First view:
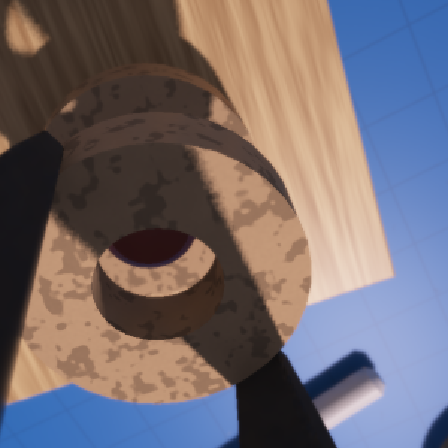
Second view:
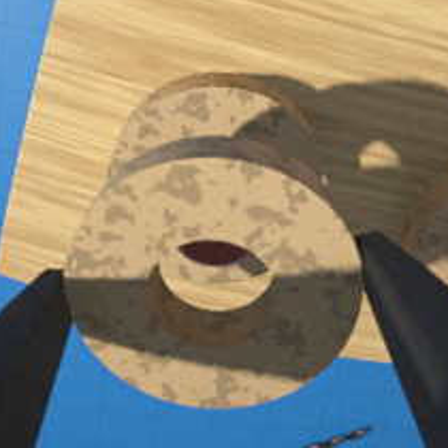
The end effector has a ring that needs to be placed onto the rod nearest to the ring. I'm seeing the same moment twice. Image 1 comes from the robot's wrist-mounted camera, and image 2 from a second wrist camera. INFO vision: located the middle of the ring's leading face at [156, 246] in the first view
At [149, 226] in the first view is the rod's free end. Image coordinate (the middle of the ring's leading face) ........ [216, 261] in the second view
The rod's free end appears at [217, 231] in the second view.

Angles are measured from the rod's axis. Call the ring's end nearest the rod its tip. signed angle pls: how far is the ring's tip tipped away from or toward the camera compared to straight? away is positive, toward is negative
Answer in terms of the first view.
-5.7°

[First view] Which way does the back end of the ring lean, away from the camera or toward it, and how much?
Away from the camera, 5.7 degrees.

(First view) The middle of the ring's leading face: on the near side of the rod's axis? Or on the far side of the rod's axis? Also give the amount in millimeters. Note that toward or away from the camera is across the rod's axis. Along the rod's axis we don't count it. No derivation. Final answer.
0 mm
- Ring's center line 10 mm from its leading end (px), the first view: [157, 278]
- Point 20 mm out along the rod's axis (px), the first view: [152, 277]
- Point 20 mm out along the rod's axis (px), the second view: [218, 289]
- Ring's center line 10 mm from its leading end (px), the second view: [212, 289]
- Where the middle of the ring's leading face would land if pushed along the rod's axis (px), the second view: [216, 236]
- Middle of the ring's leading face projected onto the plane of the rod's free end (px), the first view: [154, 224]

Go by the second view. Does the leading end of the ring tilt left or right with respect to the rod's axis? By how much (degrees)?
4.1 deg right

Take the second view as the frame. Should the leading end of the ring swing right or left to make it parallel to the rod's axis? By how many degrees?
4.1 deg left
